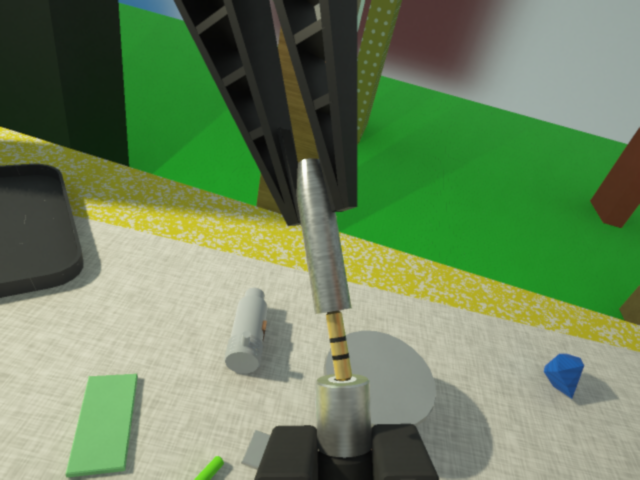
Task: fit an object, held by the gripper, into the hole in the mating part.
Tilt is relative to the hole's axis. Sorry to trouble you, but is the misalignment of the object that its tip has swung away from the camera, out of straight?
No

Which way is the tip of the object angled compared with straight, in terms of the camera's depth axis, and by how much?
Toward the camera, 5°

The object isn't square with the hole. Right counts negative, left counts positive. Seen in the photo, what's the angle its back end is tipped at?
8°

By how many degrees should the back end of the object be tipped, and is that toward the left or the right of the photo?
8°, toward the right.

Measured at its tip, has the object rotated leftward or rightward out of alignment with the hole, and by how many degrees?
Rightward, 8°

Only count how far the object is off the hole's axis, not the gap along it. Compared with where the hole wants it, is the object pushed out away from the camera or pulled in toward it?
Pulled in
